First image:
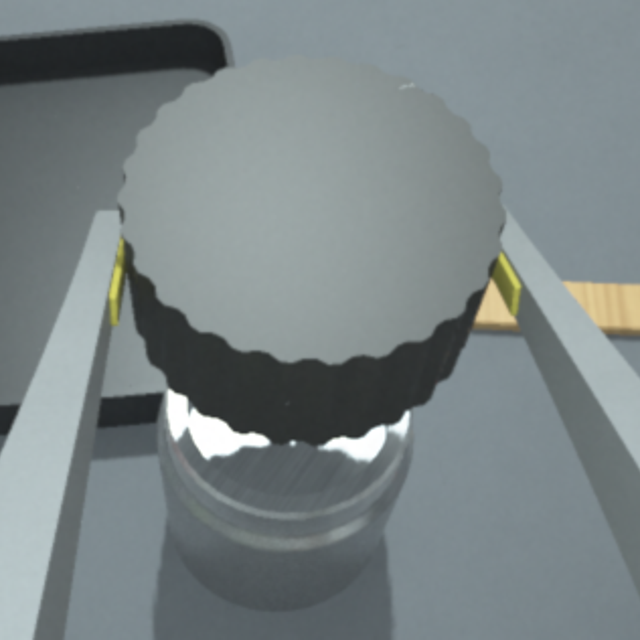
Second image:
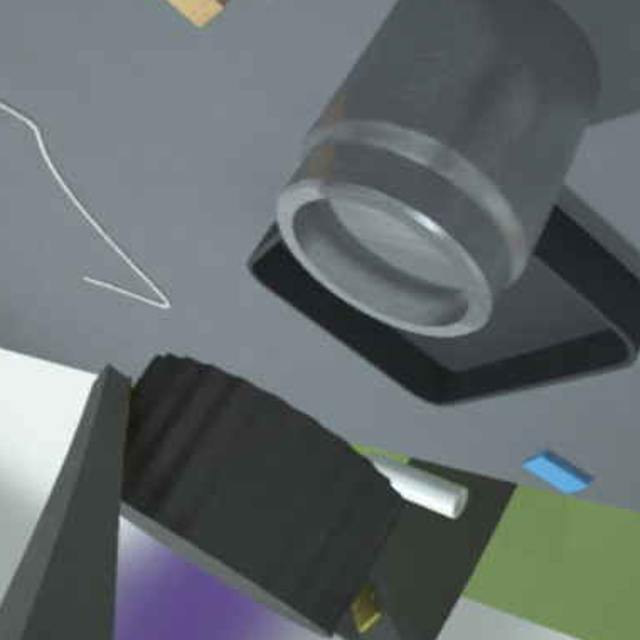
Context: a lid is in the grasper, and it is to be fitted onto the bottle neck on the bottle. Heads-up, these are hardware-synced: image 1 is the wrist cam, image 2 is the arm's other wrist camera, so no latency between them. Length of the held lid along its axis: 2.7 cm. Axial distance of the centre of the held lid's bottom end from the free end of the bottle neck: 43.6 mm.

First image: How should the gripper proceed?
It's lined up and straight, so push it straight on.

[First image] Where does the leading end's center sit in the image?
[303, 290]

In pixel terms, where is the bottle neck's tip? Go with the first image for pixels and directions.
[289, 401]

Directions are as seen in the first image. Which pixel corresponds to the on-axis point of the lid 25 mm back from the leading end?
[313, 200]

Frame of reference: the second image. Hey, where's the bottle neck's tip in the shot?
[378, 266]

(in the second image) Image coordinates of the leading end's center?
[275, 440]

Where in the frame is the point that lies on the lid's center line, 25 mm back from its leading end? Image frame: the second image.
[206, 550]

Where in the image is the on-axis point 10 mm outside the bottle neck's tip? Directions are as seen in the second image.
[356, 304]

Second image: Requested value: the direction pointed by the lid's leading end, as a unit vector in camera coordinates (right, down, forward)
[0.54, -0.80, 0.26]

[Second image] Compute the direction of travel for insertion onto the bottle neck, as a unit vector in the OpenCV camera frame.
[0.54, -0.80, 0.26]

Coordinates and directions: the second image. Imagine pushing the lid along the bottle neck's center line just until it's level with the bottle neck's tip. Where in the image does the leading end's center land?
[379, 266]

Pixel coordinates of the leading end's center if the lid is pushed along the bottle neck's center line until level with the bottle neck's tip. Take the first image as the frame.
[289, 403]
